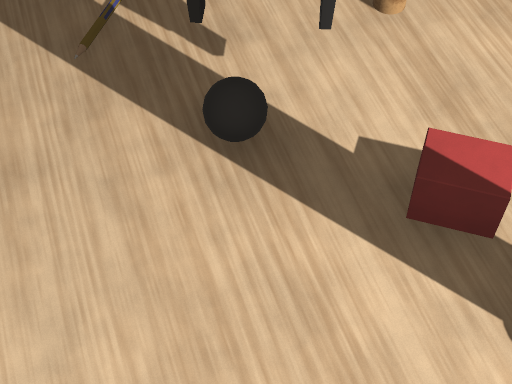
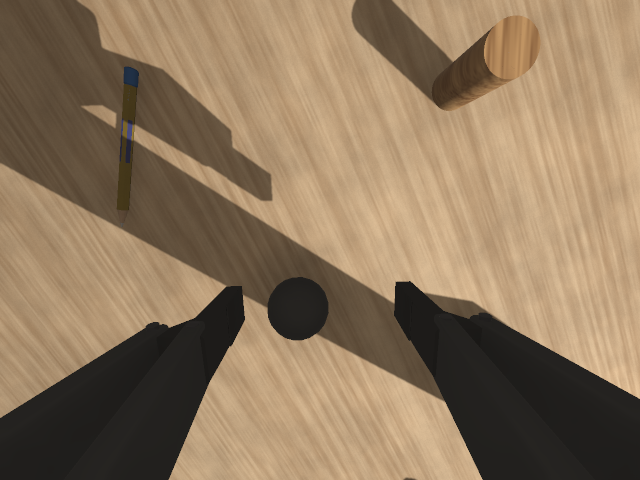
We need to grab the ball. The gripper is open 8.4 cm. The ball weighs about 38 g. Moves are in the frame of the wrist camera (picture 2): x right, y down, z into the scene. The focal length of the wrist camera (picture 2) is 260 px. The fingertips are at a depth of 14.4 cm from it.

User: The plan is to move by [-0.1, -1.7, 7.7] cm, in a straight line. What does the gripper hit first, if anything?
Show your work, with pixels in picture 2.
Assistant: Path of the gripper's tip: [319, 301] to [318, 259]
Height above the table: 8.6 cm to 0.7 cm
Nothing is in the way.
Answer: Nothing
